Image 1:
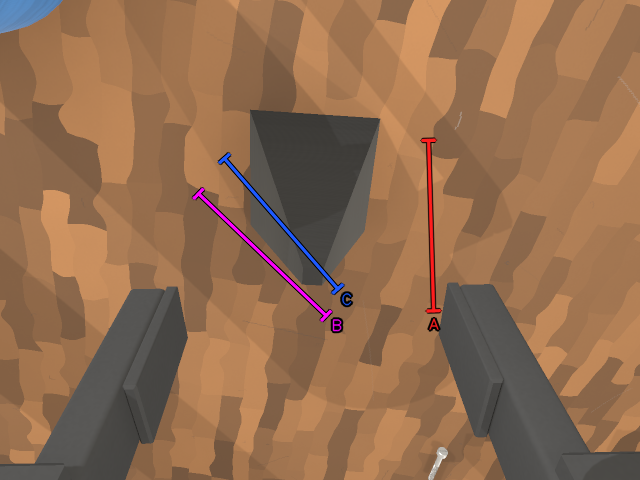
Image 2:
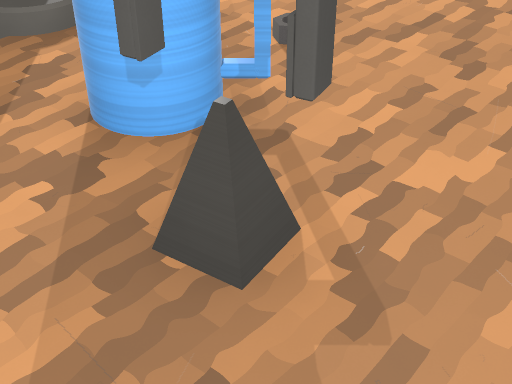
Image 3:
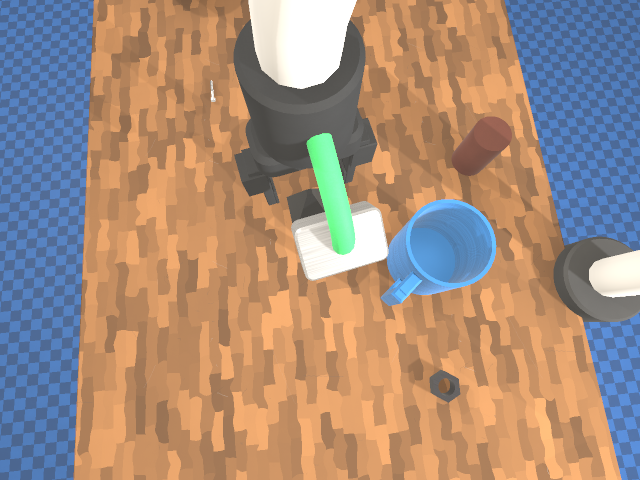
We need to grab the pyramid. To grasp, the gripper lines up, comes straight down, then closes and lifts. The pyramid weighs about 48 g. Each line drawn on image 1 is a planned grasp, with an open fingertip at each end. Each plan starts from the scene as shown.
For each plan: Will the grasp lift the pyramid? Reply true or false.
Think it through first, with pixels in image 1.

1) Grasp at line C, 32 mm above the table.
Open fingertips: (224, 158) and (337, 288)
Way in: clear.
The fingers overlap it by 35 mm from their tips.
They meet a corner or a slope.
That's too steep for friction to hold.
Answer: false

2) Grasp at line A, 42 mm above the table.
Open fingertips: (428, 140) and (433, 310)
Way in: clear.
Between the pads: nothing. They close 16 mm to the side of it.
Answer: false
